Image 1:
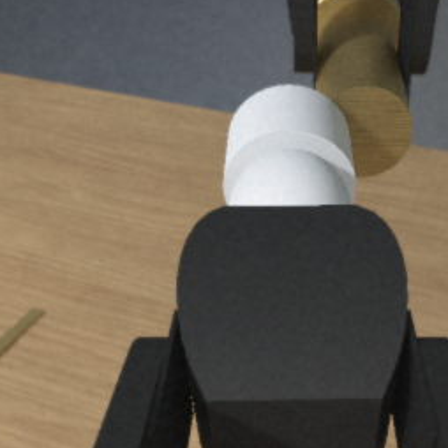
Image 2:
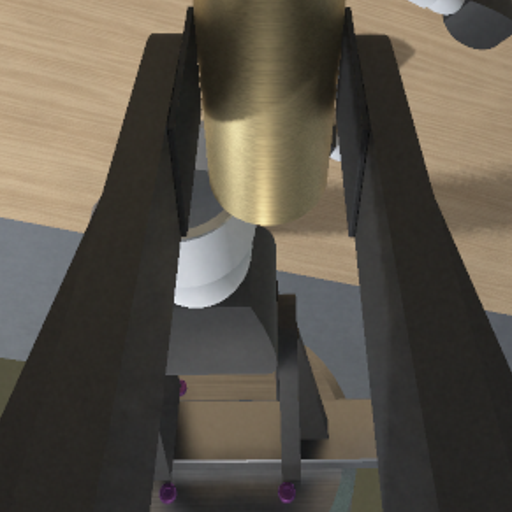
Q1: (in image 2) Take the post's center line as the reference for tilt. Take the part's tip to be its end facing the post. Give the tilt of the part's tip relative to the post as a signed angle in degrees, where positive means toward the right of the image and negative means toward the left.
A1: -3°
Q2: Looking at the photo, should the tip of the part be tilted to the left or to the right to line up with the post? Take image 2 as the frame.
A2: To the right.
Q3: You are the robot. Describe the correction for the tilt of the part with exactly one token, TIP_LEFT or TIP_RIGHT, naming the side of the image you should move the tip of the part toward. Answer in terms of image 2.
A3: TIP_RIGHT
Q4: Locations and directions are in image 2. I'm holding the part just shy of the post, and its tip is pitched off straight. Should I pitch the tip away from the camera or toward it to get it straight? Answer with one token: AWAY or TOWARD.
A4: AWAY
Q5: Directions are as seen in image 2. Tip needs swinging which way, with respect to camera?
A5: Away from the camera.
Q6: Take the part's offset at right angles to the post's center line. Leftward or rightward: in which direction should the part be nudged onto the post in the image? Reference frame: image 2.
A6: Rightward
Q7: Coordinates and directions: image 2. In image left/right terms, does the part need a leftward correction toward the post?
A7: No
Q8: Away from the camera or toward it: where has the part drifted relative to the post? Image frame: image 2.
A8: Away from it
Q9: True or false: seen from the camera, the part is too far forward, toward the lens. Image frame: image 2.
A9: False
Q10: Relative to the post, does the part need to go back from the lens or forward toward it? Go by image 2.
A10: Forward toward the lens, 2.7 mm.
